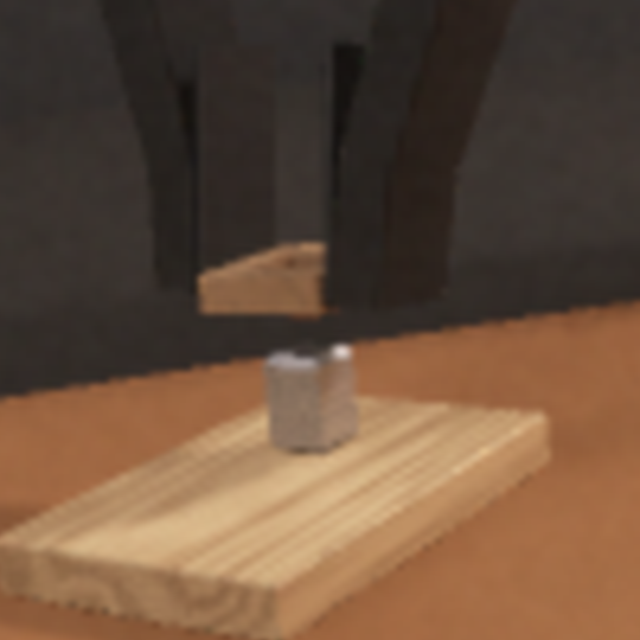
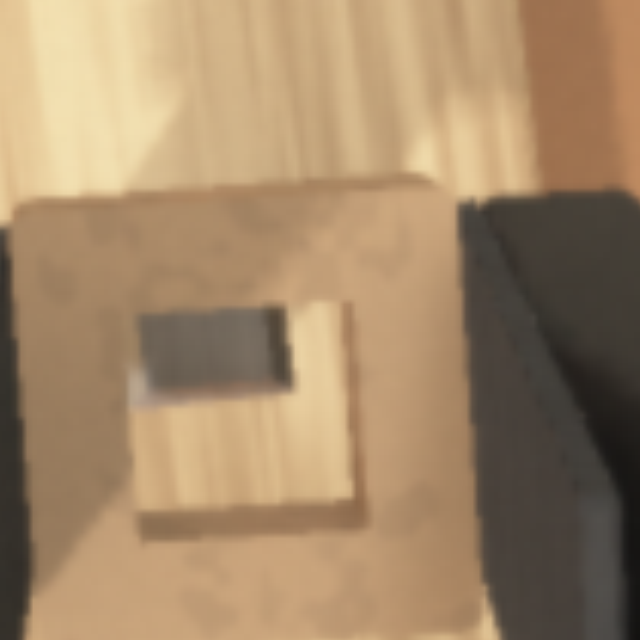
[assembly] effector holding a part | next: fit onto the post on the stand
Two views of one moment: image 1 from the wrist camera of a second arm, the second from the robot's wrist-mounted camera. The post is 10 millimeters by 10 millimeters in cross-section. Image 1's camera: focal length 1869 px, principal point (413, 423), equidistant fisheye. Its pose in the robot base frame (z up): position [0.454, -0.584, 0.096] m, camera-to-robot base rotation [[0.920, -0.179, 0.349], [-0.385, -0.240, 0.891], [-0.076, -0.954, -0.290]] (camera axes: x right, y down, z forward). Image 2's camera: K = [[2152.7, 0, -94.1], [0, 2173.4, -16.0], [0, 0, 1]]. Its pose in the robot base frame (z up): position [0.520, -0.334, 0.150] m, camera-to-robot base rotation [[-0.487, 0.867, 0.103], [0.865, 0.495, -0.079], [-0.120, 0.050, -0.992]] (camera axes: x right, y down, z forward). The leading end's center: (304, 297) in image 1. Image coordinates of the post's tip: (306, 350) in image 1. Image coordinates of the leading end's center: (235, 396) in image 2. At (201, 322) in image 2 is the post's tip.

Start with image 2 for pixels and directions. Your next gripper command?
Tilt the part's rear end 3 degrees left, pivoting on its leading end. Twist it 3 degrees counterclockwise, as seen from its rear end. Shift the part 1.7 mm left and 2.4 mm up in the image. Then slide it straight on.
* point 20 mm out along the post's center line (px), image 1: (295, 223)
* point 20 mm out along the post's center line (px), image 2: (208, 406)
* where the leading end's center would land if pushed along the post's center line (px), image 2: (231, 364)
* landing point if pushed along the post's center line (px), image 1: (308, 345)
